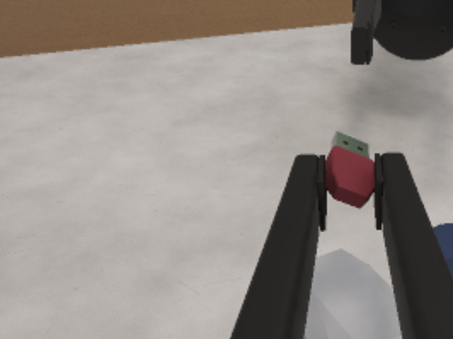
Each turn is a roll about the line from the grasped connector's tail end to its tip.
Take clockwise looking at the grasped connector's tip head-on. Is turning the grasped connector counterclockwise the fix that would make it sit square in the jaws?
no

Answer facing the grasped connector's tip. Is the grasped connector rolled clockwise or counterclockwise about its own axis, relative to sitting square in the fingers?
counterclockwise

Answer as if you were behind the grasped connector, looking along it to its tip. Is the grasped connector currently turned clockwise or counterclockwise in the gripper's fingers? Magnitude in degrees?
26° clockwise
